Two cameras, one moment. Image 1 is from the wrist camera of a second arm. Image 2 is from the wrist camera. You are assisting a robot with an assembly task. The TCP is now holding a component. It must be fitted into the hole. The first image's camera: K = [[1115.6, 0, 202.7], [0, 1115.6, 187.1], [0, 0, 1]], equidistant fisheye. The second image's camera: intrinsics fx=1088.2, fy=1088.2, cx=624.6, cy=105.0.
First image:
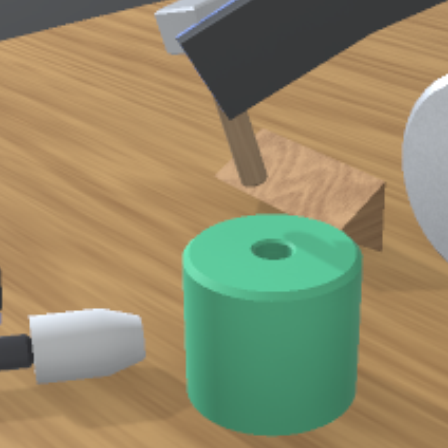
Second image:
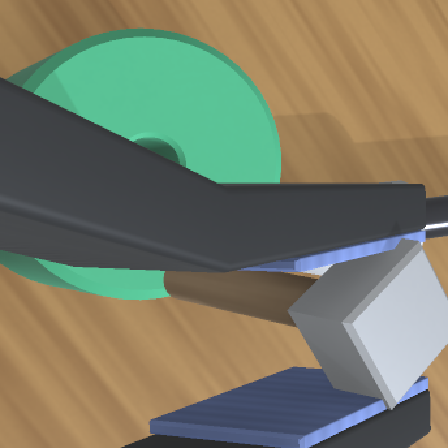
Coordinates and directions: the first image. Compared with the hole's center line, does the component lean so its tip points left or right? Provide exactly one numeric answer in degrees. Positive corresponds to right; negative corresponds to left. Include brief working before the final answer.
Tip at (255, 182)
30 mm back along its center line: (203, 24)
If it were straight, that would be at (254, 19)
The difference has a component of 51.1 px left
At about 5.92 px/mm, that's 51.1 / 5.92 = 8.6 mm
Its back end leans asin(8.6 / 30) = 17° that way, so its tip points right
Final answer: 17
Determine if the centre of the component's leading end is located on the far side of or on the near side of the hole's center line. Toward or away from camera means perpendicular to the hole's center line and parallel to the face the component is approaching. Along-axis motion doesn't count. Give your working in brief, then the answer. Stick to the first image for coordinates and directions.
The first image: tip at (255, 182), hole at (273, 249)
The second image: tip at (181, 275), hole at (150, 166)
Let g be the gap along the axis, d the offset away from the first image's camera, and s the offset to the right in the first image
s ≈ -3.1 mm
In the first image it looks 11.7 mm out along the axis: 0.89 g + 0.46 d = 11.7
In the second image it looks 12.1 mm across the axis (down is positive): 0.96 d - 0.29 s = 12.1
Solving: g = 7.1 mm, d = 11.7 mm
Final answer: Far side
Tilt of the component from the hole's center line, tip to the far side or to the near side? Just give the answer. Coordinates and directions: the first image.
Near side
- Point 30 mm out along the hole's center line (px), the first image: (274, 82)
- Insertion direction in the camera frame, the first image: [0.02, 0.91, 0.41]
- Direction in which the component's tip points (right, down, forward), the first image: [0.31, 0.90, 0.32]
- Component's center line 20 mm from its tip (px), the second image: (302, 302)
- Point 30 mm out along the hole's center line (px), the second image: (249, 154)
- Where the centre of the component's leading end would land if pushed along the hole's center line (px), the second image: (160, 273)
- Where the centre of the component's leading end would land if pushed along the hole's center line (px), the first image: (255, 219)
